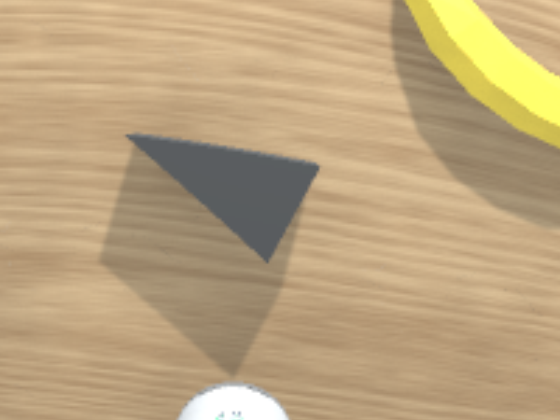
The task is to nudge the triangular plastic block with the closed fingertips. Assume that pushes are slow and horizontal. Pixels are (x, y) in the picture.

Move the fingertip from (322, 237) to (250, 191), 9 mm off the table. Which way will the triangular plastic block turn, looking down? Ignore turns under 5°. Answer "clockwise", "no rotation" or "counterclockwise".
no rotation
